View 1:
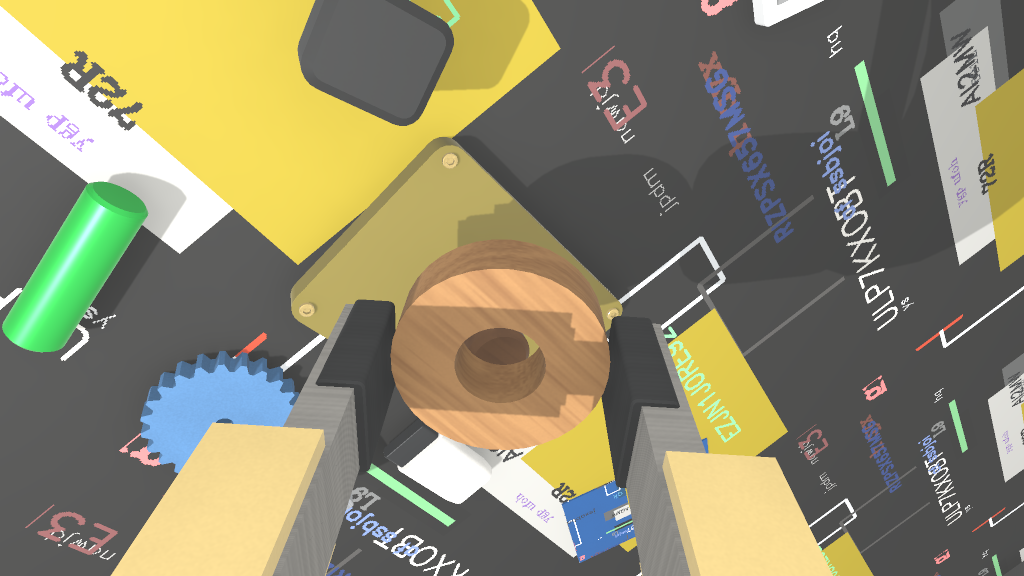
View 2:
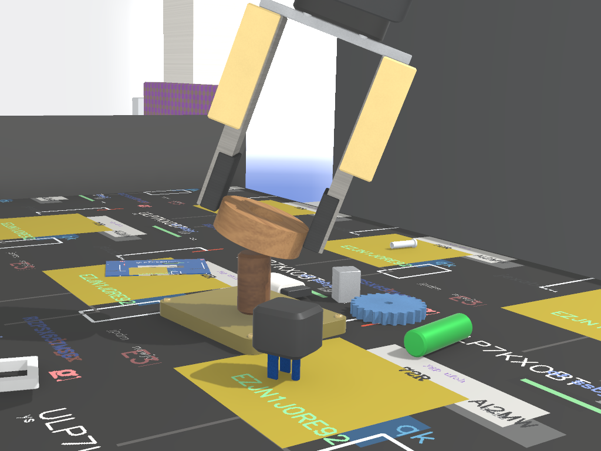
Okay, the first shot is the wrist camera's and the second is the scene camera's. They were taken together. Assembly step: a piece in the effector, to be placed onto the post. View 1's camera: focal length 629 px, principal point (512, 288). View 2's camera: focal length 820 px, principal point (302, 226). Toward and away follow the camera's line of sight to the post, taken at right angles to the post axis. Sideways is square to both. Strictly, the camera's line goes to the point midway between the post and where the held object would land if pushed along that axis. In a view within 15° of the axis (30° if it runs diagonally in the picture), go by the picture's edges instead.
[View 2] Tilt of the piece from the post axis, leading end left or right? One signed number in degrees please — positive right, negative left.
-19

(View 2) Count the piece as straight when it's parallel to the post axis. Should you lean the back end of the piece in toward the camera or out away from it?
away

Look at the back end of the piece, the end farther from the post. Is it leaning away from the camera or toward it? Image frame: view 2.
Toward it

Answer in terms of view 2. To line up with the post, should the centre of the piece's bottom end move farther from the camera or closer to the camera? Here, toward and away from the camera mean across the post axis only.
Farther
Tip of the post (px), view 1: (499, 360)
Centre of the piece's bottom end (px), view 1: (502, 330)
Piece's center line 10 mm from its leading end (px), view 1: (501, 350)
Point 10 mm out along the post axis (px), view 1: (509, 379)
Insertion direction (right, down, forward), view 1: [-0.32, -0.48, 0.82]
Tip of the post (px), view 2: (254, 252)
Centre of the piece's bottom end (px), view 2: (256, 239)
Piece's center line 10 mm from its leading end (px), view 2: (261, 225)
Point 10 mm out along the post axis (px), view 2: (254, 237)
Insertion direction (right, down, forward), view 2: [-0.03, 0.98, 0.18]
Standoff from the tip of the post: 13 mm
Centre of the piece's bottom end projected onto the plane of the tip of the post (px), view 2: (256, 259)
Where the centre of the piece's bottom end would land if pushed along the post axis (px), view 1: (489, 308)
